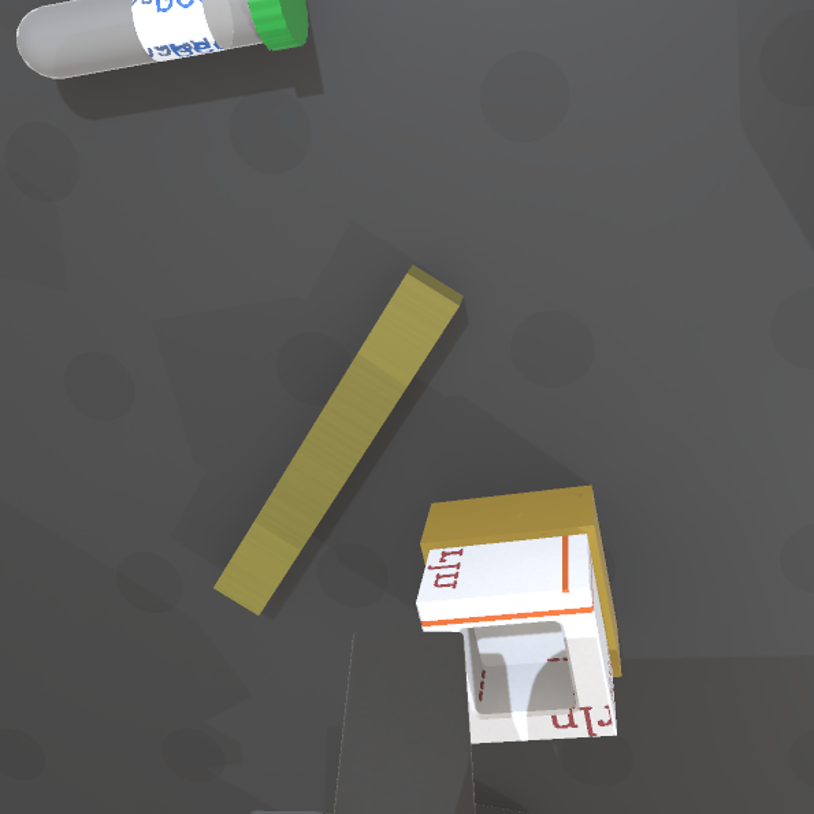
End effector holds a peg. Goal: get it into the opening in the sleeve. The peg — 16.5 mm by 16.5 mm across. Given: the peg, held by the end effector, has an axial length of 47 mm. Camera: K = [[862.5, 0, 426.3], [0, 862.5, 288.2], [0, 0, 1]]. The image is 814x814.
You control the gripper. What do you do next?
Tilt the peg's rear end 9.2° left, pivoting on its tip. Roll it 13.6° counterclockwise, as seen from its rear end. Shift the peg 17.1 mm right and 6.8 mm away from the camera. Then slide it straight in.

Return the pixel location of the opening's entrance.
(516, 671)

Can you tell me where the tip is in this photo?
(407, 671)

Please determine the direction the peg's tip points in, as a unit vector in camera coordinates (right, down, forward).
[-0.01, -0.31, 0.95]

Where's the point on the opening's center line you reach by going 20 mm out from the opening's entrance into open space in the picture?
(509, 766)

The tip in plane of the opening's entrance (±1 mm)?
No

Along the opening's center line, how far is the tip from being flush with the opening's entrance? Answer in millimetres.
13.1 mm

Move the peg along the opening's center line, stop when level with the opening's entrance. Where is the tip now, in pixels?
(421, 616)
